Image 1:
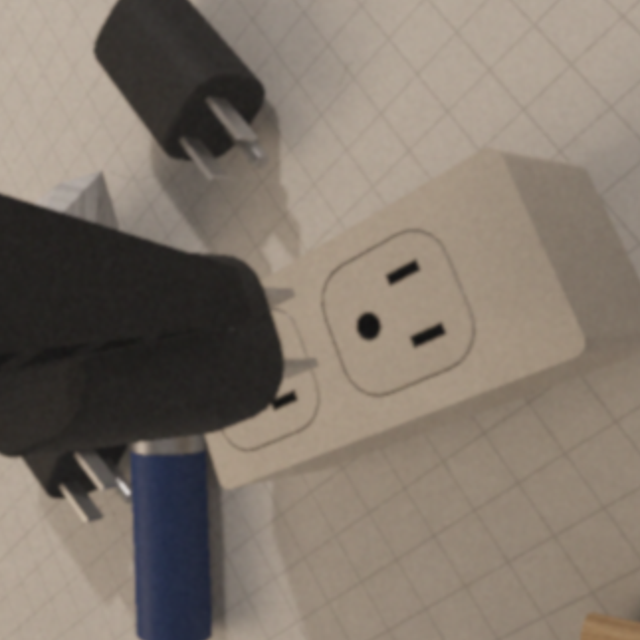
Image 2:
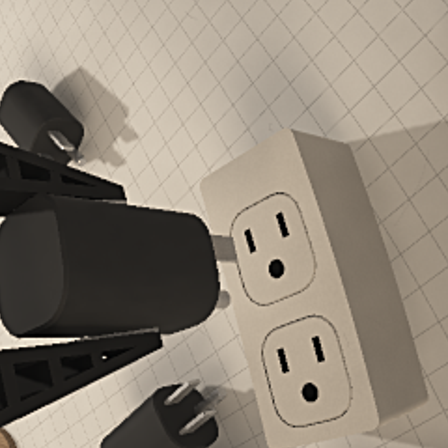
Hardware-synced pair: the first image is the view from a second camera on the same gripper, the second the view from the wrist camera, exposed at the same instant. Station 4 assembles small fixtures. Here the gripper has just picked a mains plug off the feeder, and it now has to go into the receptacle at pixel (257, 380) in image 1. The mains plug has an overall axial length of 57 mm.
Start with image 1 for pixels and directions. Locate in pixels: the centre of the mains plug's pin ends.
x=270, y=343

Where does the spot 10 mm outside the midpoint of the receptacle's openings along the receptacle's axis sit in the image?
x=226, y=383

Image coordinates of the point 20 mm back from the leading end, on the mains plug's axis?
x=195, y=345

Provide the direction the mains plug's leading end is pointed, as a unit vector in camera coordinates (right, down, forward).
[0.74, 0.02, 0.68]

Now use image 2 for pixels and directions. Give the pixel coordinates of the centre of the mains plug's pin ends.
x=220, y=277

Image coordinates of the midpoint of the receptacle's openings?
x=304, y=372

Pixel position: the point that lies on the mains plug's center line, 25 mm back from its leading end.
x=146, y=273

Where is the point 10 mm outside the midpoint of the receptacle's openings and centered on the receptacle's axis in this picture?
x=284, y=377

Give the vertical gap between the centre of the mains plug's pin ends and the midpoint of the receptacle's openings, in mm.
27.6

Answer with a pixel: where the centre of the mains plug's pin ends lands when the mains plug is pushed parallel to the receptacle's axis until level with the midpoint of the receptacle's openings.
x=282, y=274

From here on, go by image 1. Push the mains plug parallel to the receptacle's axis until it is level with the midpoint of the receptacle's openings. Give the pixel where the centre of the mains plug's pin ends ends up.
x=362, y=338

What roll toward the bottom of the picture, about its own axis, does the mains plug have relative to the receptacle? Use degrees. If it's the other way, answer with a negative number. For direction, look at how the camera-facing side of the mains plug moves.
2

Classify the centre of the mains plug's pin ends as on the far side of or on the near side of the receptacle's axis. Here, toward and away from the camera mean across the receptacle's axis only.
Near side

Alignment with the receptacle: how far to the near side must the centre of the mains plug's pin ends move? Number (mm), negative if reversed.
-27.6

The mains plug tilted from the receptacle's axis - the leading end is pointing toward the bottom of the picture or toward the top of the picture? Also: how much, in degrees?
1° down

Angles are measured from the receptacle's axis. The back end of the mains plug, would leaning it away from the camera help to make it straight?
Yes

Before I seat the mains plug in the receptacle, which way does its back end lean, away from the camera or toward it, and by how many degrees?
Toward the camera, by 3 degrees.
